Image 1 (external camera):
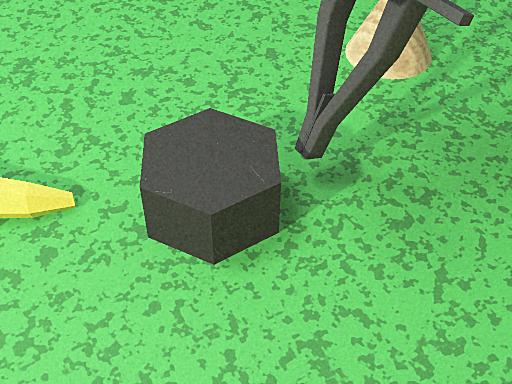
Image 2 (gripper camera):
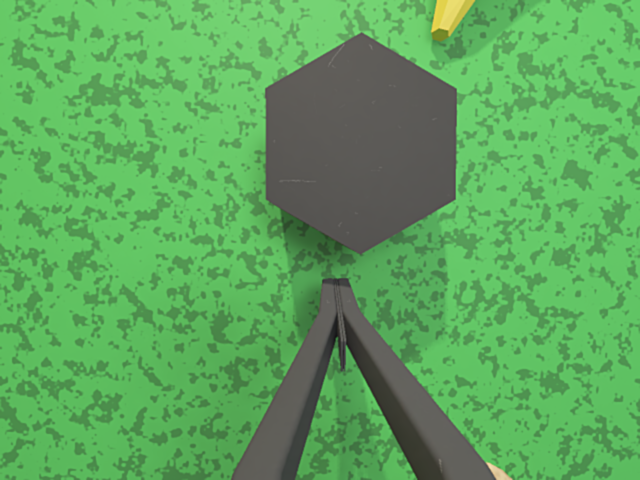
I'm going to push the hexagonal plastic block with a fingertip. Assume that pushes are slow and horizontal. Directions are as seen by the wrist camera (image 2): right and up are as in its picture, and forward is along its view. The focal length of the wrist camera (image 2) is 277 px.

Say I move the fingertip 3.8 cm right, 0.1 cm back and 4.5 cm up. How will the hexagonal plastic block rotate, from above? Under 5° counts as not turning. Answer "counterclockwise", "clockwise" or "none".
counterclockwise

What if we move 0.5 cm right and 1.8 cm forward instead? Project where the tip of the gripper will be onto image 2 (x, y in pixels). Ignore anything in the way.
(342, 284)

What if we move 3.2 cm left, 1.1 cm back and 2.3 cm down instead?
(264, 347)

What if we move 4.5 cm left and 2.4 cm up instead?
(241, 241)
